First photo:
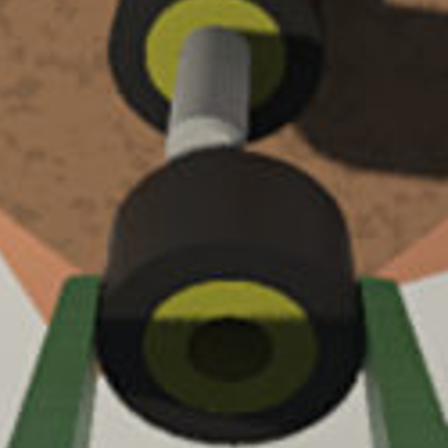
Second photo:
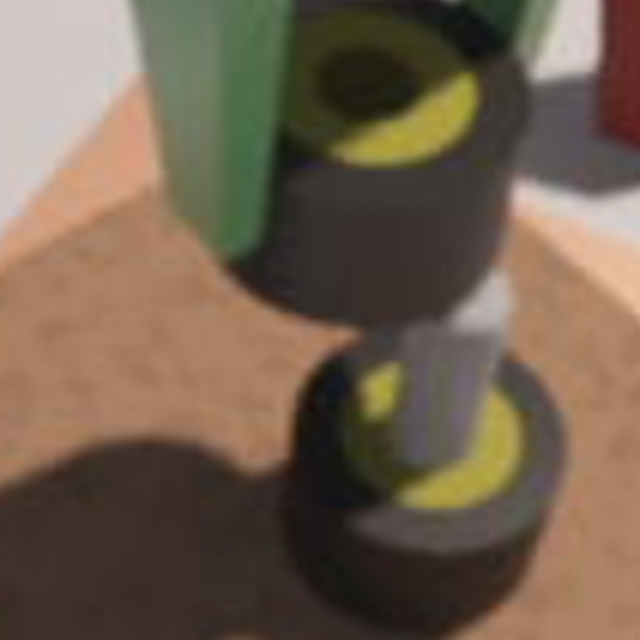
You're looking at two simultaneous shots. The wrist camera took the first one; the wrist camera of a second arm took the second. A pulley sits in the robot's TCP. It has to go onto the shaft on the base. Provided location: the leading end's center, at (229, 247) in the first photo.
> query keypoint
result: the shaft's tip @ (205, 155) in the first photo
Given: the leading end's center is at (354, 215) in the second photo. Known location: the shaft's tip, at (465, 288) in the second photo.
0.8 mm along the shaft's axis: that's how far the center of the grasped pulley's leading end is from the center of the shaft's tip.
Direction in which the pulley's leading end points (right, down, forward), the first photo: [0.05, -0.46, 0.89]
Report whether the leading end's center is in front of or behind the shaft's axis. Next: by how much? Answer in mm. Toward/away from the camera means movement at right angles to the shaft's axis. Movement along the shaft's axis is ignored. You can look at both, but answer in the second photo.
Behind, 6 mm
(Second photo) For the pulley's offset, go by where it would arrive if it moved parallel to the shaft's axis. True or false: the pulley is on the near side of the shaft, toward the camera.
False
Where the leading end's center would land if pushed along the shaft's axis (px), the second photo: (353, 220)
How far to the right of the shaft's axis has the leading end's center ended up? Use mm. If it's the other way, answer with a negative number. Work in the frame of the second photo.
-12
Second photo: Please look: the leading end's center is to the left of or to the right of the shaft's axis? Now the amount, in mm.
Left, 12 mm
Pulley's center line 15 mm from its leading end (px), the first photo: (229, 330)
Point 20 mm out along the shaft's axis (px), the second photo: (499, 144)
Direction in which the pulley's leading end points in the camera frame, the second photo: [-0.18, 0.60, 0.78]
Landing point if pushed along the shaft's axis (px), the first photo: (229, 243)
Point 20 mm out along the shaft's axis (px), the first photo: (193, 261)
